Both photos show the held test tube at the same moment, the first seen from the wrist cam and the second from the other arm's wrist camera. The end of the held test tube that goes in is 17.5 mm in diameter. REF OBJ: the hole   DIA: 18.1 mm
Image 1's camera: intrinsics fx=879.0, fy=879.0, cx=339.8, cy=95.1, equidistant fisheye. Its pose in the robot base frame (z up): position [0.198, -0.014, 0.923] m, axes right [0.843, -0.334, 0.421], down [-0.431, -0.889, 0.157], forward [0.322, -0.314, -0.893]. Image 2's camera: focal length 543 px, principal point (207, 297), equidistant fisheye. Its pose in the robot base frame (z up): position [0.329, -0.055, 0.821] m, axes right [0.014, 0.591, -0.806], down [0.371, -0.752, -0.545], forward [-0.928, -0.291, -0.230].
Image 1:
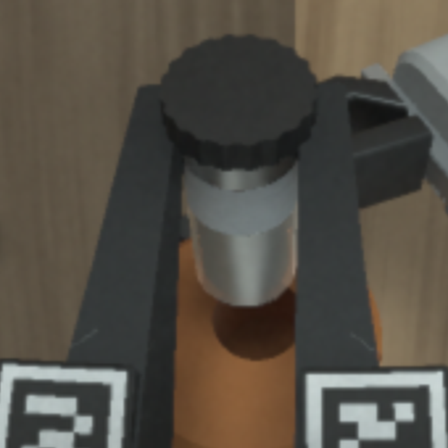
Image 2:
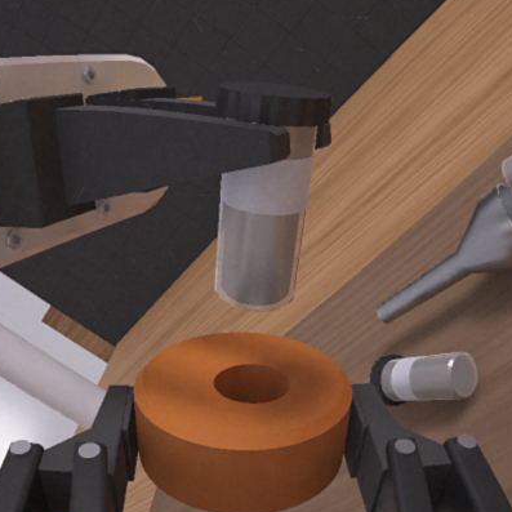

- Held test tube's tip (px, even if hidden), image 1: (245, 266)
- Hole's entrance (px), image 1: (257, 318)
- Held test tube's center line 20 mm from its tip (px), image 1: (242, 195)
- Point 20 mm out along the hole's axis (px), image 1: (246, 272)
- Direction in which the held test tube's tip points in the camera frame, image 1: [-0.06, 0.71, 0.70]
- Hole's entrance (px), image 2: (251, 382)
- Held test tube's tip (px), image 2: (254, 293)
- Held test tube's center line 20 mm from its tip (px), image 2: (263, 206)
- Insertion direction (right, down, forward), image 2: [0.00, 0.93, 0.37]
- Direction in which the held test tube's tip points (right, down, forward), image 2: [-0.06, 0.87, 0.48]
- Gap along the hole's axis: 22 mm
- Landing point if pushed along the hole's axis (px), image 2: (251, 382)
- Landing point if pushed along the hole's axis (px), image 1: (258, 318)
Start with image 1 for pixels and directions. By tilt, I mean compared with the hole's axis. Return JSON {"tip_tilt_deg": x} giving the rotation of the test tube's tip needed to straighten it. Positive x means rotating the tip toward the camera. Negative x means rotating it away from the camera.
{"tip_tilt_deg": -5}
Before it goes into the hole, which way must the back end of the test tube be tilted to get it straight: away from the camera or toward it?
The back end must be tilted 5° toward the camera.
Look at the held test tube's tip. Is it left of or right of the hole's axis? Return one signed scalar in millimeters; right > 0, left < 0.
0
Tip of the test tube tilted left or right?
Left
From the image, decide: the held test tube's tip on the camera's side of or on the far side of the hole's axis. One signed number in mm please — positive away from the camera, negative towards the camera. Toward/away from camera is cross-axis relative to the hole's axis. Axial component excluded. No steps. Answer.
0
